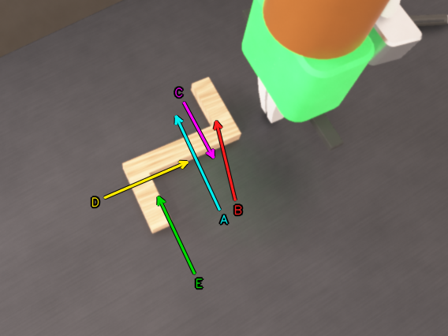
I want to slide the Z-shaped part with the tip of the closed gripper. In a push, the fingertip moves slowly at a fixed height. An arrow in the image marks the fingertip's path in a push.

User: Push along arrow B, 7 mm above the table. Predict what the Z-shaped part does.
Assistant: It slides, and turns counterclockwise by about 20° (seen from above).
